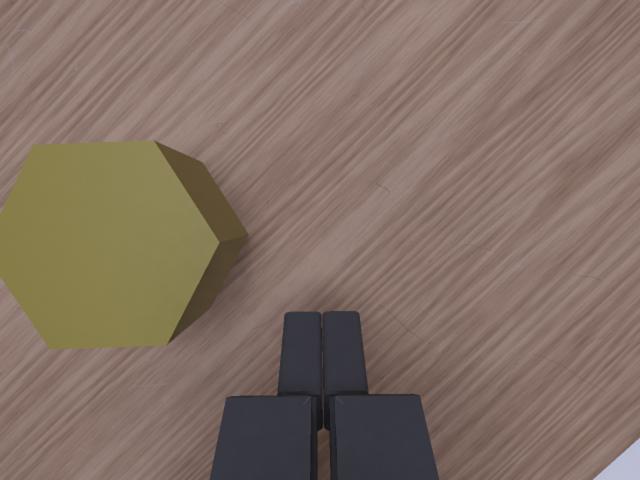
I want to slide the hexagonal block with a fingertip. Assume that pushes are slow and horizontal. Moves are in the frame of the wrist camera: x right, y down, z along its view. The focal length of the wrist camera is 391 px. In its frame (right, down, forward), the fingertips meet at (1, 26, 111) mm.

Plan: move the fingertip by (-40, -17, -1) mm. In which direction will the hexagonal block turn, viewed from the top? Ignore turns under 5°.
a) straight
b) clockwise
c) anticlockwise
a

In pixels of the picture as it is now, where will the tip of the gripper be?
(179, 269)
